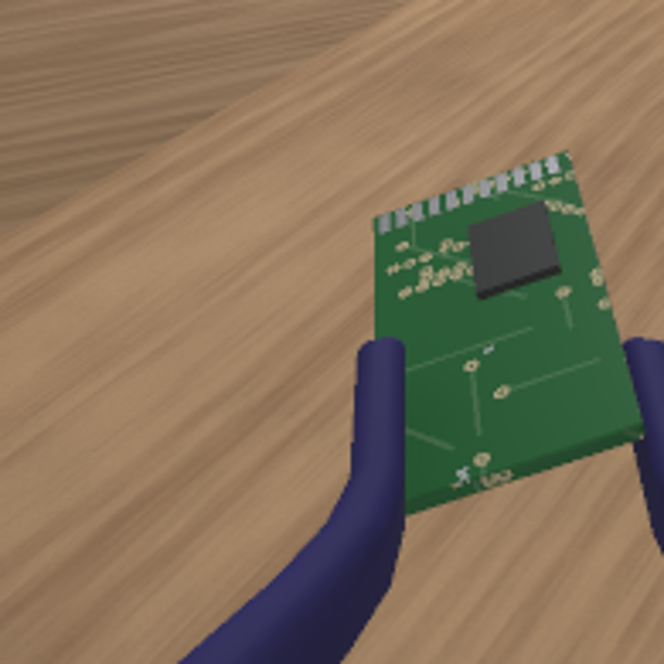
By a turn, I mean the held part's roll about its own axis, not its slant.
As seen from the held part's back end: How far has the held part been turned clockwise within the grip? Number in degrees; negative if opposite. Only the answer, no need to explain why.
-21
